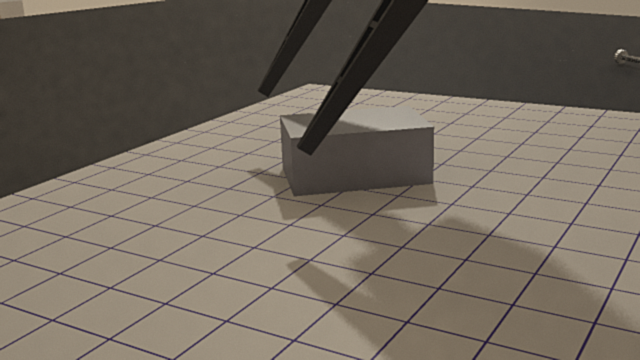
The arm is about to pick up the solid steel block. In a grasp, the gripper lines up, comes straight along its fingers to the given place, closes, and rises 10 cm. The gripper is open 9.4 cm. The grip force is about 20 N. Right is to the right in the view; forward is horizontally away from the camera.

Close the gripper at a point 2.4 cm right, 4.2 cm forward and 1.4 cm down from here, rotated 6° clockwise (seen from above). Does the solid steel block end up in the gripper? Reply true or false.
false
